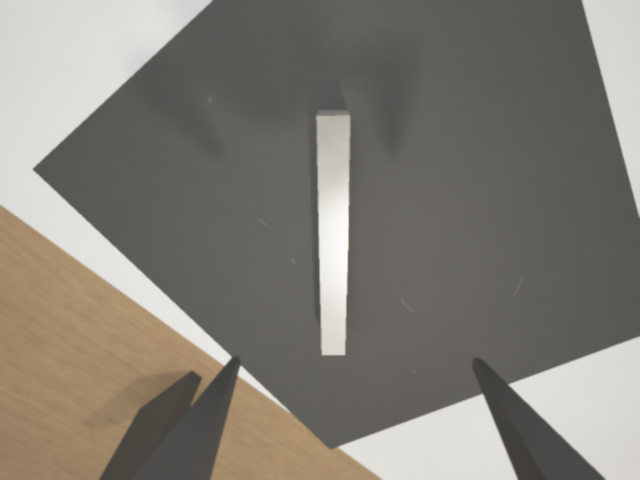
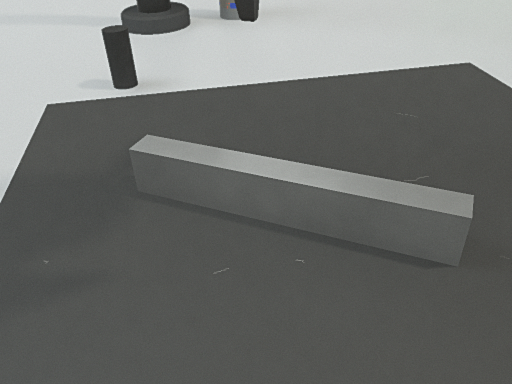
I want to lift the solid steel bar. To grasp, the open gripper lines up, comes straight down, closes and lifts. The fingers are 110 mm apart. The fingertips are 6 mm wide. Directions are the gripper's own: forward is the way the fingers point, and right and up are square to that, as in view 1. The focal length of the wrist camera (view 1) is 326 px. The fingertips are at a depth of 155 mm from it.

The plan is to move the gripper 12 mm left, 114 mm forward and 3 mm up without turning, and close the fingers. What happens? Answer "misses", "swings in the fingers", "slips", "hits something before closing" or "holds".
holds

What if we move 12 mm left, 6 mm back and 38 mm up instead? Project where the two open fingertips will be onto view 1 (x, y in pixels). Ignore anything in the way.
(196, 305) and (465, 305)

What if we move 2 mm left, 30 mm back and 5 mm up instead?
(213, 409) and (498, 413)

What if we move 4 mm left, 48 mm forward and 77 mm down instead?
(265, 385) and (420, 387)

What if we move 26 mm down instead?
(247, 396) and (462, 399)
